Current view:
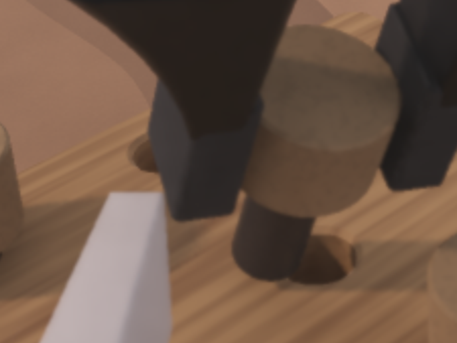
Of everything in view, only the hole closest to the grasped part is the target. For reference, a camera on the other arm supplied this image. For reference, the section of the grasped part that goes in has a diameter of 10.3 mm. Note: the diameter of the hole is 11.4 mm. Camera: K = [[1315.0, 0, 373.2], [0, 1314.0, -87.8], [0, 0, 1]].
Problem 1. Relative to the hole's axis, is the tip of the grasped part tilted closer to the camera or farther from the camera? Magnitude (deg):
Farther, 16°

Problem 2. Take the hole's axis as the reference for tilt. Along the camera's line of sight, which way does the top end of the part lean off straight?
Toward the camera

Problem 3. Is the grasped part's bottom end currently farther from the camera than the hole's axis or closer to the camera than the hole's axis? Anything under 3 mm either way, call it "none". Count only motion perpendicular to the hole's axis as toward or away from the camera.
none

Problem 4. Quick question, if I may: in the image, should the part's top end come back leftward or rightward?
It should come back 14° leftward.

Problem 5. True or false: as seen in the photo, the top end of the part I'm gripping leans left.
False

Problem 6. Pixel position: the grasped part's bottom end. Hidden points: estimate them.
(266, 250)

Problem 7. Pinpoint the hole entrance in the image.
(317, 254)

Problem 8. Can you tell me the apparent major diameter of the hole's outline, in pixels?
78 px

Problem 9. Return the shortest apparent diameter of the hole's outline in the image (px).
51 px

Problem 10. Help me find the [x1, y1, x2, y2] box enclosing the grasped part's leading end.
[231, 220, 302, 281]

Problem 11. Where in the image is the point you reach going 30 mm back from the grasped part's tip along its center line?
(311, 112)

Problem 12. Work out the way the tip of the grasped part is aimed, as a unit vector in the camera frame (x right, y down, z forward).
[-0.24, 0.75, 0.62]

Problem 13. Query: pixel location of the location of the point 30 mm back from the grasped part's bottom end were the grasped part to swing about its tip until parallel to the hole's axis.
(250, 71)
